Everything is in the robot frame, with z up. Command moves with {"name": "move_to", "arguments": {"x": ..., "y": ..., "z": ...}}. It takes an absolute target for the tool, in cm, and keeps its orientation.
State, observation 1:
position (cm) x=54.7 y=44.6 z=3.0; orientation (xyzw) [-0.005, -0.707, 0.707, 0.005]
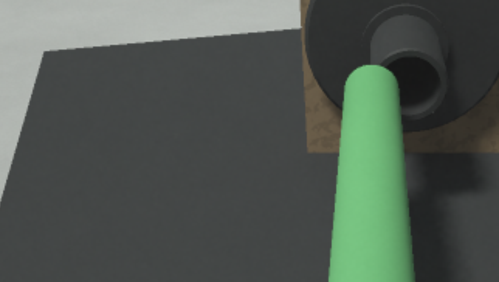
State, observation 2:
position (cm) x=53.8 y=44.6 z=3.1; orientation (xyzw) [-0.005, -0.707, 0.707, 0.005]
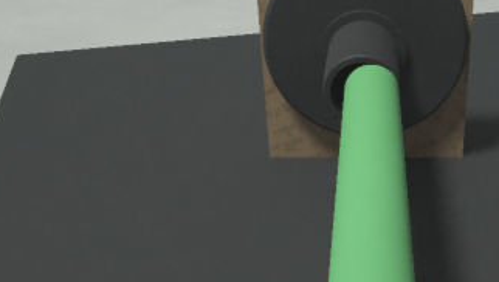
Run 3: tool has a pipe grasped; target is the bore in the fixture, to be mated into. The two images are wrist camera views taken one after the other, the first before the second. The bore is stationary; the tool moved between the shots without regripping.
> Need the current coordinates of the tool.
x=53.8 y=44.6 z=3.1
